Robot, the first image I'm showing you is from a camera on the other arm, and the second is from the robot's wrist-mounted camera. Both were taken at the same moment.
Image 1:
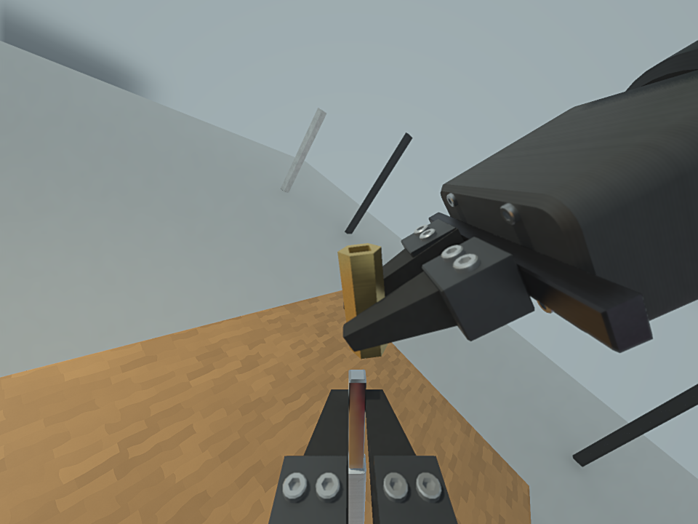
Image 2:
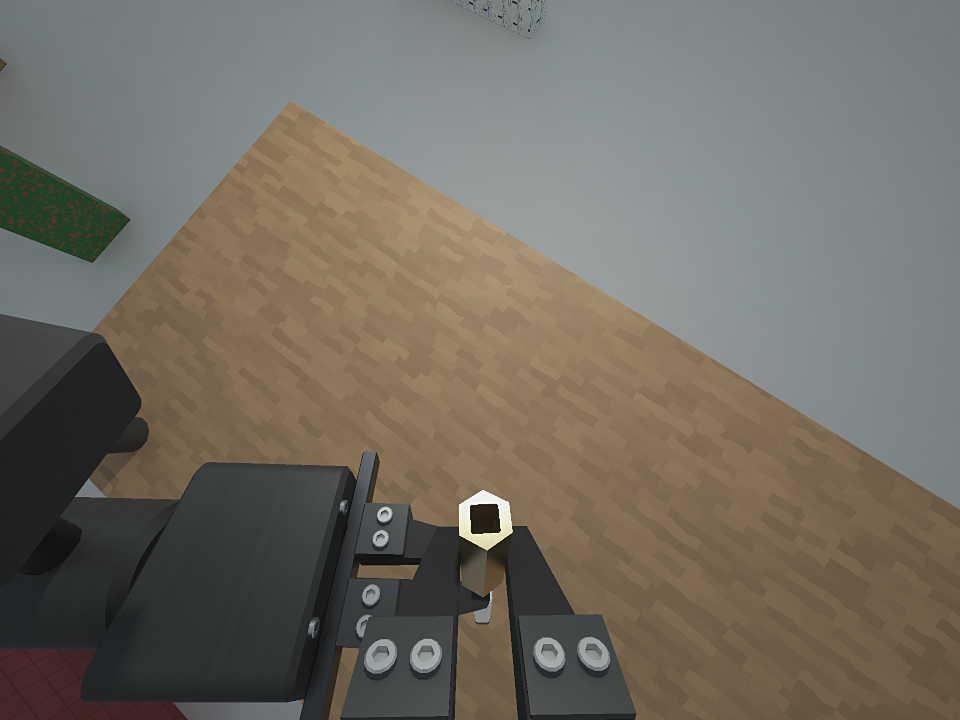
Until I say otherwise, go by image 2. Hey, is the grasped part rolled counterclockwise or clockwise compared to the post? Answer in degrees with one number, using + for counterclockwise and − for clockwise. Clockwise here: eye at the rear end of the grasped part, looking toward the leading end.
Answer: 3
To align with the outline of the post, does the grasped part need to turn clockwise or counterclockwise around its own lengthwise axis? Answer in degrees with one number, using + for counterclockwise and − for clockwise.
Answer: -3
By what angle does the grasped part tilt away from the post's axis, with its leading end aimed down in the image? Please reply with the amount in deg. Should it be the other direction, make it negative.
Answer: 6
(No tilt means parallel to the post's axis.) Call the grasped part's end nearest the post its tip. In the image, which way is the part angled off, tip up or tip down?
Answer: Tip down
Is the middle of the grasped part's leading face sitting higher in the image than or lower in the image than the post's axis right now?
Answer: Lower
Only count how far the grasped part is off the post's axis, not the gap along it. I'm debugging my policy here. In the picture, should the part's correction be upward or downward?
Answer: Upward
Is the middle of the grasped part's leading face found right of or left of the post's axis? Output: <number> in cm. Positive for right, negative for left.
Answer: -0.01
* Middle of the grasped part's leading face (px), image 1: (368,347)
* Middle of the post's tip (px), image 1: (357,374)
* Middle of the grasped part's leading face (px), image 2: (481,570)
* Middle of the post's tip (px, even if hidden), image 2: (481,565)
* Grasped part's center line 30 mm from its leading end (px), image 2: (484,529)
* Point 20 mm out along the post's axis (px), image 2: (481,549)
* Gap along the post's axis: 1.22 cm
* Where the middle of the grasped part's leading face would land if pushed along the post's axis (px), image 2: (481,578)
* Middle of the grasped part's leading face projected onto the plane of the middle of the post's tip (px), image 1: (367,374)
